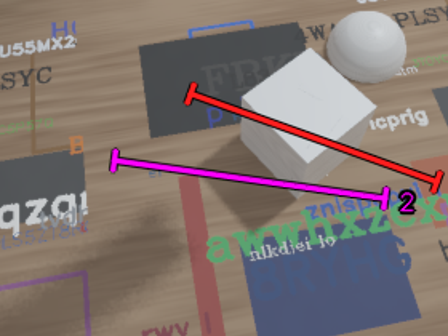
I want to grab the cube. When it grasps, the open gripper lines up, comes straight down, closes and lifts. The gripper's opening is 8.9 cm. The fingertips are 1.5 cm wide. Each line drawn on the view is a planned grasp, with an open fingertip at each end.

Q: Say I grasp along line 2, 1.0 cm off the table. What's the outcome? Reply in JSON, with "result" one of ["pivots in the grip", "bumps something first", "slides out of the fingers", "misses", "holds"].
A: {"result": "slides out of the fingers"}
